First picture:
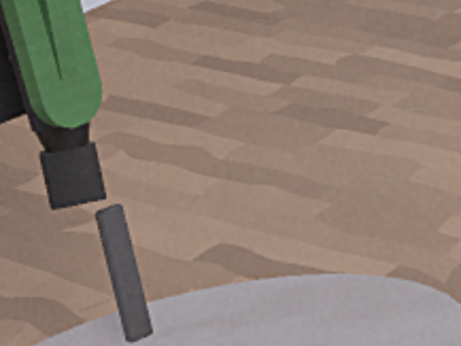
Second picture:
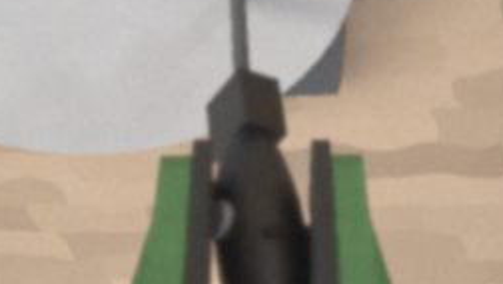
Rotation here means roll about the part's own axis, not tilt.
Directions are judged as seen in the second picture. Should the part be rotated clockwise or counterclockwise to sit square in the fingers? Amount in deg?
counterclockwise, 32°
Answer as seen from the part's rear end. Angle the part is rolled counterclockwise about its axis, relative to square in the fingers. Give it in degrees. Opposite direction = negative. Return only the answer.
-32
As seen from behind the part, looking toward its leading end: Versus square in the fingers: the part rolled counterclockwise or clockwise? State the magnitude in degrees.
clockwise, 32°
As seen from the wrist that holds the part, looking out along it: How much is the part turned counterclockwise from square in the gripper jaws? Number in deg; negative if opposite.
-32
